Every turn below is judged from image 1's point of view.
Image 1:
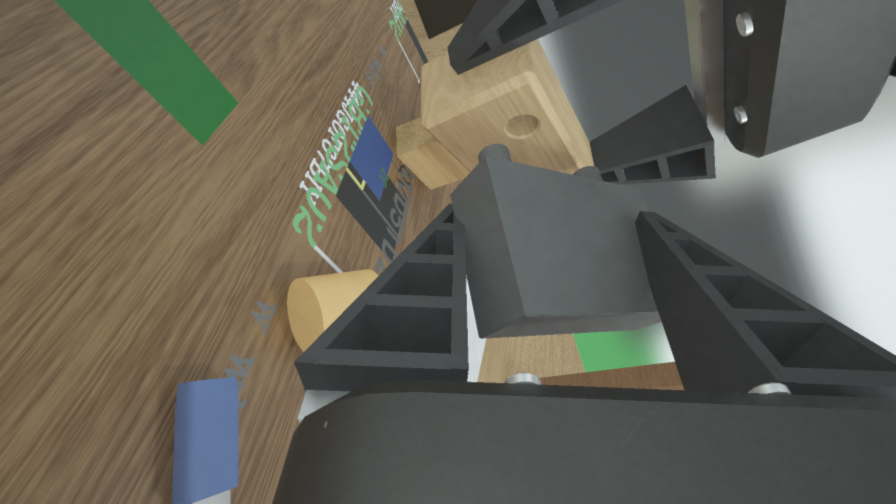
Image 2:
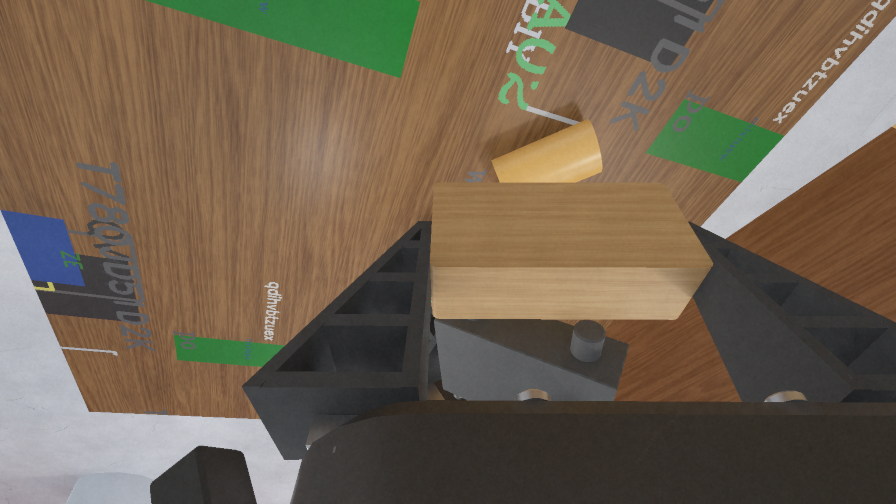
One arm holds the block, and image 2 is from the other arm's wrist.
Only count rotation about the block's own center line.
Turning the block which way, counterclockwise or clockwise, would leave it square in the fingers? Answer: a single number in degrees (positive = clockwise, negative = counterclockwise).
-28

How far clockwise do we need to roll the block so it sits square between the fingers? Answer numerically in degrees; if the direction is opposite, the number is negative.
-28
